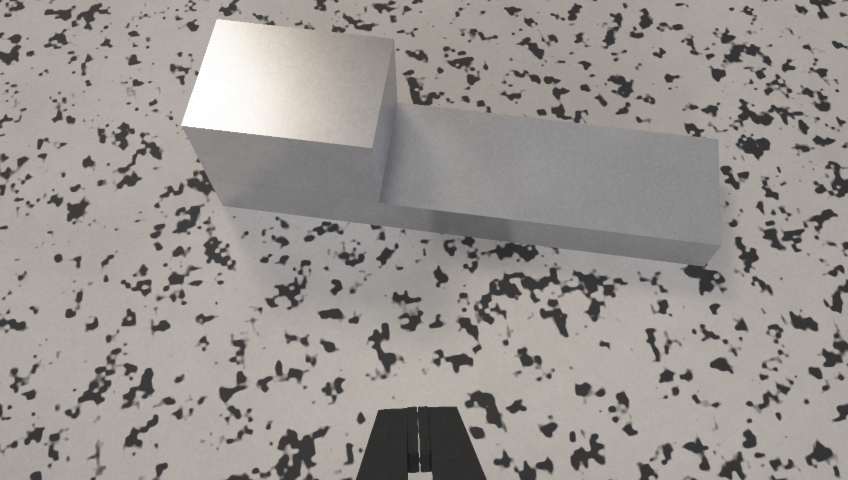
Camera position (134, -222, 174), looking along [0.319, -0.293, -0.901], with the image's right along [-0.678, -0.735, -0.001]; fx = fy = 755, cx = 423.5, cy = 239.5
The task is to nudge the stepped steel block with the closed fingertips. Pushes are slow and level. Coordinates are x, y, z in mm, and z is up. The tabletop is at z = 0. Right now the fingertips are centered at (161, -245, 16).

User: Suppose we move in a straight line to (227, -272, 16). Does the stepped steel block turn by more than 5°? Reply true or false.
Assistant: true

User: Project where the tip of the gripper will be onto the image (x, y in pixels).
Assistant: (316, 142)

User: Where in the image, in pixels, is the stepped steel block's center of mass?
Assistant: (402, 149)

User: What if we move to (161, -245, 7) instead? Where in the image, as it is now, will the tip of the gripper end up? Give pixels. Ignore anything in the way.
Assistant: (418, 424)

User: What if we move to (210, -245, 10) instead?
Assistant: (275, 265)

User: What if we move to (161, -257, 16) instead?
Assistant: (457, 378)
